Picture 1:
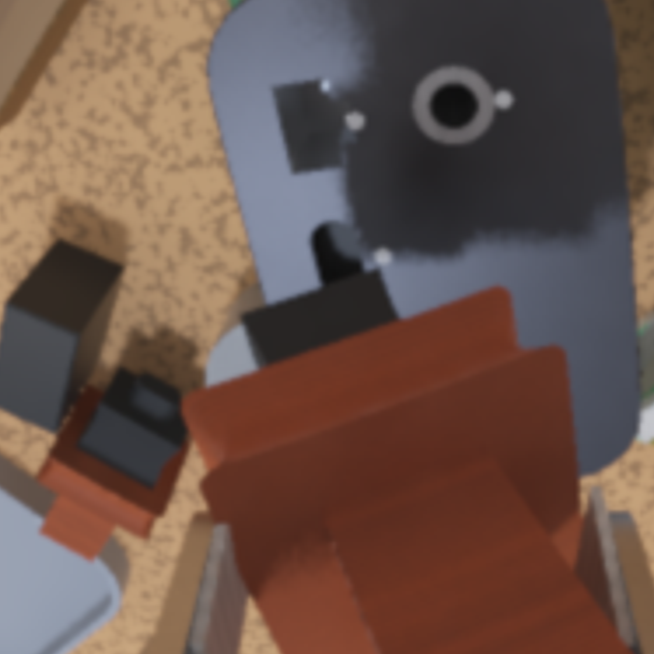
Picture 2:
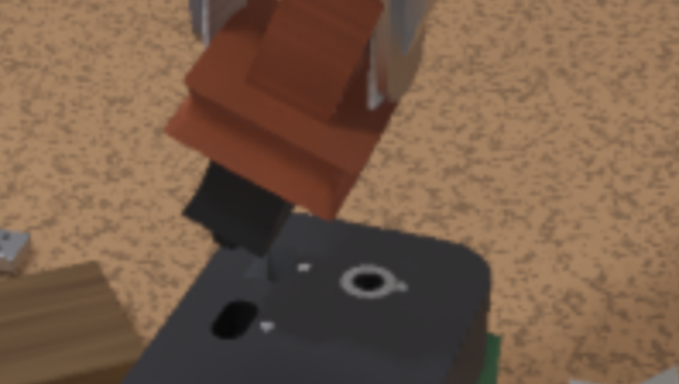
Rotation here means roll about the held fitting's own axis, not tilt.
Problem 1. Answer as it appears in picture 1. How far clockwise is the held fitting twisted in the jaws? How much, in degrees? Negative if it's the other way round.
-11
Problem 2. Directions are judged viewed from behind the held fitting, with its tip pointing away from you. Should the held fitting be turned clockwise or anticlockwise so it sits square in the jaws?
clockwise
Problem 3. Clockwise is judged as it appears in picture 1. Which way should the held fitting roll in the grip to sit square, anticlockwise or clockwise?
clockwise
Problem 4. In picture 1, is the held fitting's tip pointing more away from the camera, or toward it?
away
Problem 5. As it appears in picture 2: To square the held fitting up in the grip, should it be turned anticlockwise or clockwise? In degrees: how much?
clockwise, 11 deg
